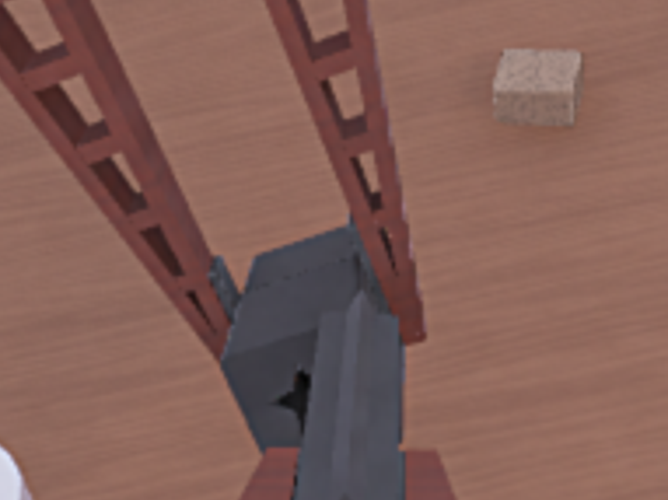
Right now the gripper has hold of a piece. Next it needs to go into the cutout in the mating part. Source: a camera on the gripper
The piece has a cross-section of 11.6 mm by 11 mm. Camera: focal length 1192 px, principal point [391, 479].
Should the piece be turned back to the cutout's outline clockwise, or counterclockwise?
counterclockwise

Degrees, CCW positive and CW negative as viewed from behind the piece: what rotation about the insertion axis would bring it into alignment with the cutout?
23°

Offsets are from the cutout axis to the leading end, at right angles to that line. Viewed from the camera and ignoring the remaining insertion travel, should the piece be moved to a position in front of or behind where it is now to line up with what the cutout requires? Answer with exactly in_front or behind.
behind

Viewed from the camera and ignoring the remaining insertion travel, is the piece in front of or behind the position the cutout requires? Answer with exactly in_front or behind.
in_front

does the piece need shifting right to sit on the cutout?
no

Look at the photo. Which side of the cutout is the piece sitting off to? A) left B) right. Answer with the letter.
B
